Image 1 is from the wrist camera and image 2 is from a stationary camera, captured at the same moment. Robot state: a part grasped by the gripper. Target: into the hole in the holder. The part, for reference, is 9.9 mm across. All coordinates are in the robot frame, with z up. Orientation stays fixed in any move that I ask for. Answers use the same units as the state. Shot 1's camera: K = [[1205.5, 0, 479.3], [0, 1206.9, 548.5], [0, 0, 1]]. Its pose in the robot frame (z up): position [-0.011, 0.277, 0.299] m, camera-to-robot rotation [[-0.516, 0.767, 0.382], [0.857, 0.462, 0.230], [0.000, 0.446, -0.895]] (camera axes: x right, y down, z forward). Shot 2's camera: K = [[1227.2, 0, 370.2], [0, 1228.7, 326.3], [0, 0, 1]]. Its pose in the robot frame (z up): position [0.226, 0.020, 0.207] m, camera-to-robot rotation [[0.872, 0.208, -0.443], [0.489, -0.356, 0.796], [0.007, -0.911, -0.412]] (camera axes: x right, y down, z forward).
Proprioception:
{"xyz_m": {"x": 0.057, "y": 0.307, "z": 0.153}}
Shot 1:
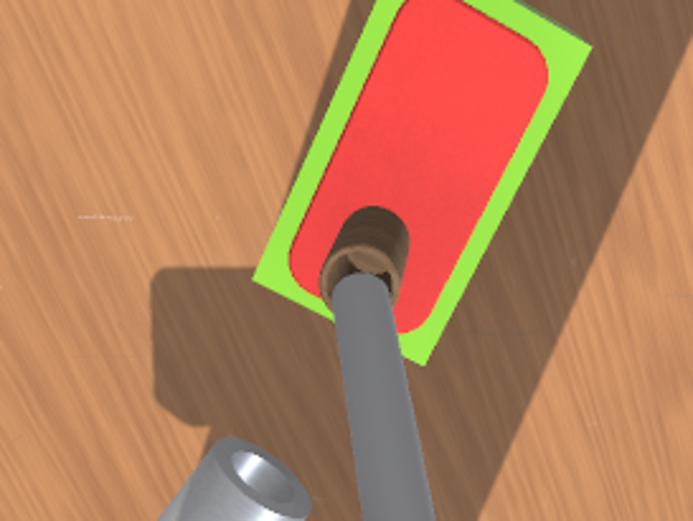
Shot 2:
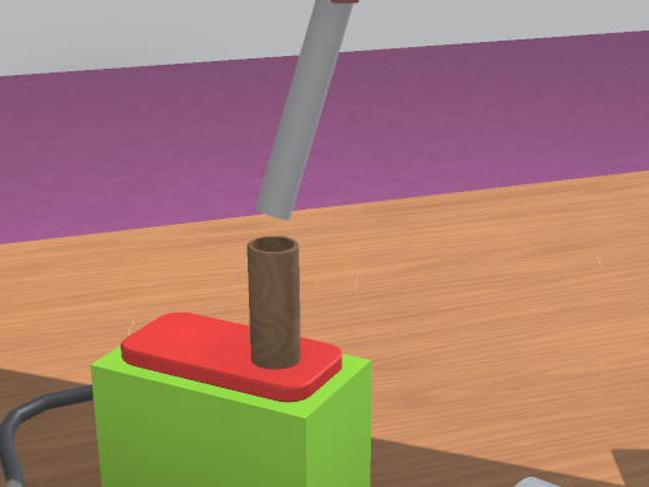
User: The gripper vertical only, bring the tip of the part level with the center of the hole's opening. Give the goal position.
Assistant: {"x": 0.057, "y": 0.307, "z": 0.144}
